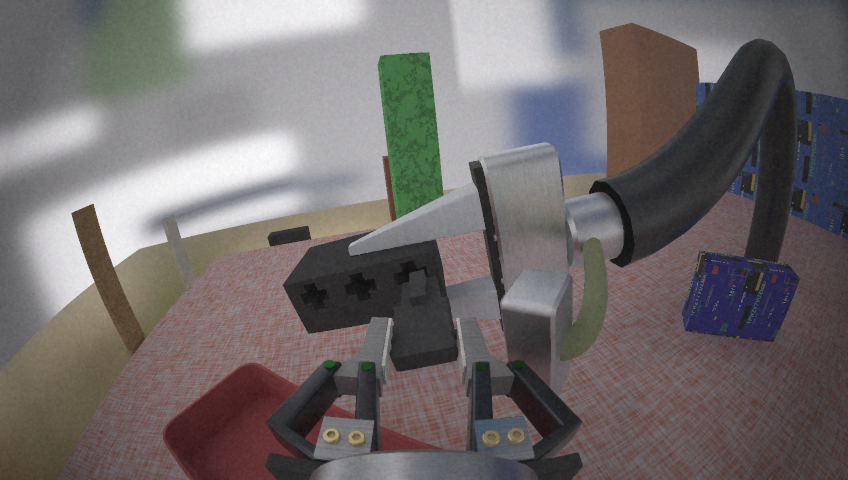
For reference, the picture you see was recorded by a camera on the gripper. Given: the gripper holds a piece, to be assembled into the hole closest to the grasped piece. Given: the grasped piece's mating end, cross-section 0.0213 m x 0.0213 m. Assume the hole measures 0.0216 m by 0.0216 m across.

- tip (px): (421, 285)
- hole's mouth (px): (411, 276)
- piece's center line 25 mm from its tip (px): (422, 308)
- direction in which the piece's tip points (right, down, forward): [-0.03, -0.39, 0.92]
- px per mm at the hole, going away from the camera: 1.3
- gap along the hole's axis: 13.4 mm
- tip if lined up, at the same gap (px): (411, 287)
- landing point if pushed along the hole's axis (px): (420, 274)
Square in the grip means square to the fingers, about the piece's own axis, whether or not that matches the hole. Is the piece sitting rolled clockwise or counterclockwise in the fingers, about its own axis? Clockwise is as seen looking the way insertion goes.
counterclockwise
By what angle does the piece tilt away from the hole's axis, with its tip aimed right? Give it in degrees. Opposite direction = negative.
-1
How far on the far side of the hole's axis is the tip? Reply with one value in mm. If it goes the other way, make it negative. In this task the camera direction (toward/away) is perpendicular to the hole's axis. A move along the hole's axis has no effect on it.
-1.7
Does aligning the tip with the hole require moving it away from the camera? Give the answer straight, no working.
yes
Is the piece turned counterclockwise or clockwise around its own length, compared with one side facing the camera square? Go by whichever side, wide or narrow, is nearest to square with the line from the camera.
counterclockwise
